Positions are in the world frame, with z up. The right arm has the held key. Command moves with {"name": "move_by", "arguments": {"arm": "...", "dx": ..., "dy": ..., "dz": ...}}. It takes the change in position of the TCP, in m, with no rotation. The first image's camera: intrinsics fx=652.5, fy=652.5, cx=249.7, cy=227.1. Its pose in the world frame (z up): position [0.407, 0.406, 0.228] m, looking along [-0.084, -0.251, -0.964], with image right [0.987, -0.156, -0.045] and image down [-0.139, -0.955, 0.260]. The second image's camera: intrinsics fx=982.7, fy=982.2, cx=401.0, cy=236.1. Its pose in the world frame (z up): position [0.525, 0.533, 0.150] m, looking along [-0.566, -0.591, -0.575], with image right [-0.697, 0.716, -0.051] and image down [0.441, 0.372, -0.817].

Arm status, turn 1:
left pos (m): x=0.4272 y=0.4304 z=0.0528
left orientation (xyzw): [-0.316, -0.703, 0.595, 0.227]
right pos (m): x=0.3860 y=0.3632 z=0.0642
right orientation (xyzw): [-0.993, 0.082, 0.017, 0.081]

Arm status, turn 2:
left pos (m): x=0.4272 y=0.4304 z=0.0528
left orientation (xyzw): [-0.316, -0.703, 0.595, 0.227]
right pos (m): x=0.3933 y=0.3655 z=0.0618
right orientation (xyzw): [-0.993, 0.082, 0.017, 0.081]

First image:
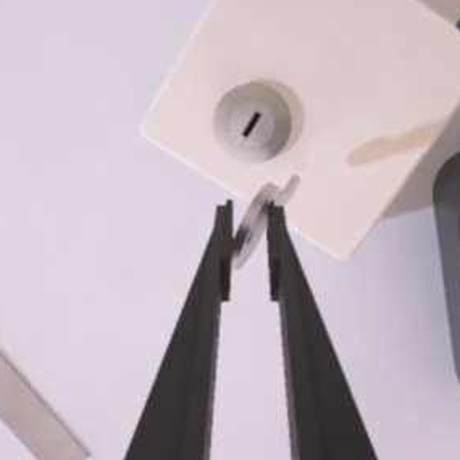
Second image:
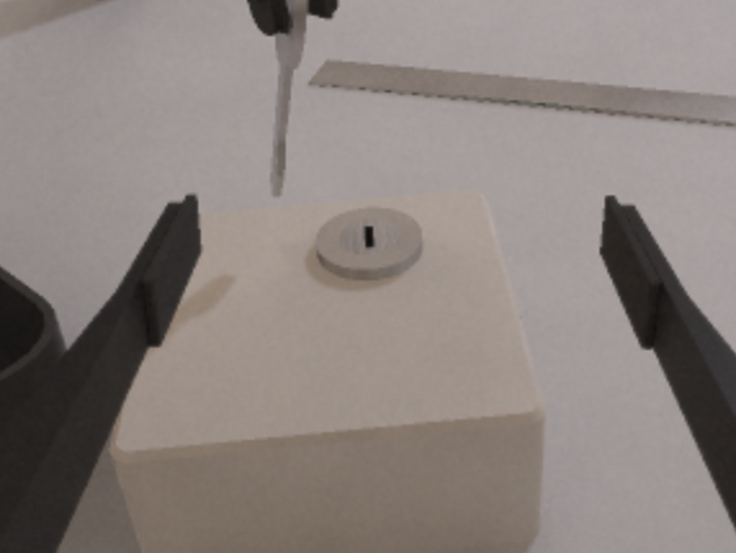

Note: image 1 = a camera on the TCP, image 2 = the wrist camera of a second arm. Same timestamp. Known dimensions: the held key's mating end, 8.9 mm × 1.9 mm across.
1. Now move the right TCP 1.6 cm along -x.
{"name": "move_by", "arguments": {"arm": "right", "dx": -0.0160, "dy": 0.0000, "dz": 0.0000}}

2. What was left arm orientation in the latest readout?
[-0.316, -0.703, 0.595, 0.227]
